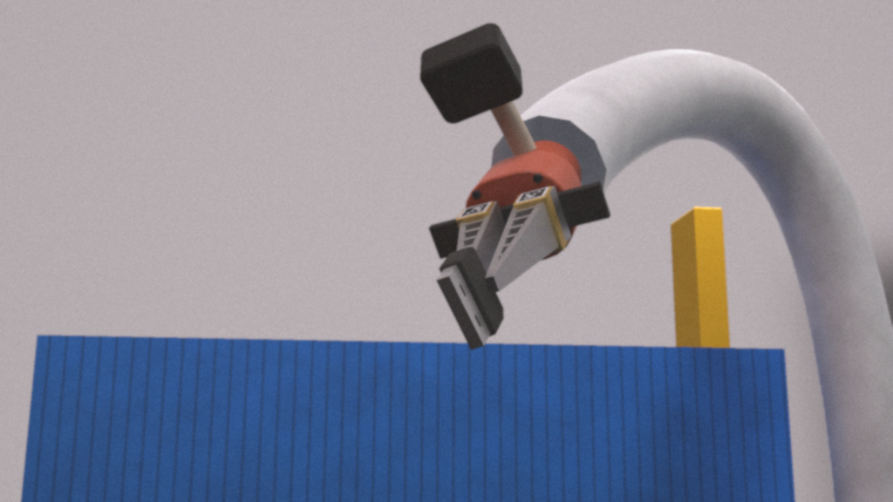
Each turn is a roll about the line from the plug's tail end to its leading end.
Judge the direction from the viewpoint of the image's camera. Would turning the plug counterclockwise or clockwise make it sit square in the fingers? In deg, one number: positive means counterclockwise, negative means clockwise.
-6.3
